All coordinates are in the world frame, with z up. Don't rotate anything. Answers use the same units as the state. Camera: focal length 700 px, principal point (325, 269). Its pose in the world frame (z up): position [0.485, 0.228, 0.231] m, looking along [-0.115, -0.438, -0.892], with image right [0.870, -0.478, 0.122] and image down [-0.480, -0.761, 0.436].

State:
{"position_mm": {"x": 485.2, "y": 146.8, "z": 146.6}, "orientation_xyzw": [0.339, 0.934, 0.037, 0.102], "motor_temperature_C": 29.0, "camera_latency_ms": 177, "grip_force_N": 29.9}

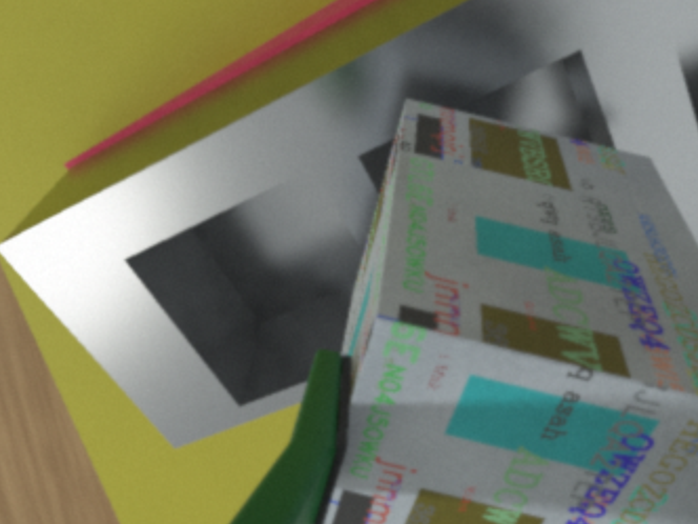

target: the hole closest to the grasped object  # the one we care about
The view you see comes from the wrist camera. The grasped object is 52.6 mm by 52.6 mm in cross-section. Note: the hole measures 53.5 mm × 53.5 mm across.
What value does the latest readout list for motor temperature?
29.0 C
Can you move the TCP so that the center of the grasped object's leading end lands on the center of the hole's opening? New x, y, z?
{"x": 493.4, "y": 146.7, "z": 138.3}
